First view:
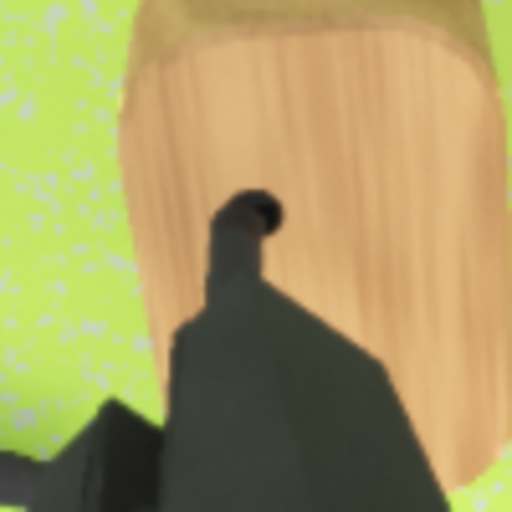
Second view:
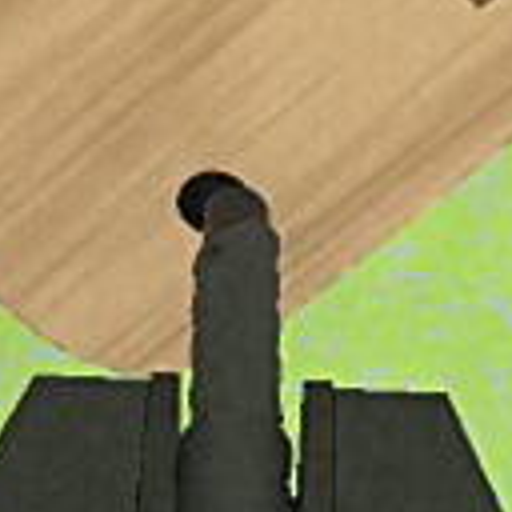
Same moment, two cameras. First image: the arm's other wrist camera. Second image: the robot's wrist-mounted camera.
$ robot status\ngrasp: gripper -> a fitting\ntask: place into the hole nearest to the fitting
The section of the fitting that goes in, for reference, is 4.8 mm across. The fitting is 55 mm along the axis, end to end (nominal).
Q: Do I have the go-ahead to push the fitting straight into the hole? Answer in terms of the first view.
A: Not yet. Move the fitting 1.5 mm right and 0.9 mm to the near side. Then push it straight in.
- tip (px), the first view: [237, 224]
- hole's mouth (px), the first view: [253, 214]
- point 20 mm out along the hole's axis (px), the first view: [251, 344]
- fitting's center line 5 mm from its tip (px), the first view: [235, 254]
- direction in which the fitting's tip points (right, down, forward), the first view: [0.00, -0.63, 0.78]
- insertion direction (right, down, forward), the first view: [-0.02, -0.61, 0.79]
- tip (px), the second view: [236, 212]
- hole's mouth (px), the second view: [214, 203]
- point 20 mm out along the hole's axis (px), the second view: [203, 362]
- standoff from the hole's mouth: 0.2 mm
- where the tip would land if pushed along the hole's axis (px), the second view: [236, 211]
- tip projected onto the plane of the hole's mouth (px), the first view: [237, 222]

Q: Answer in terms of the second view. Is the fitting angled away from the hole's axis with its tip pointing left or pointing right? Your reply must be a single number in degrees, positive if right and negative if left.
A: -1
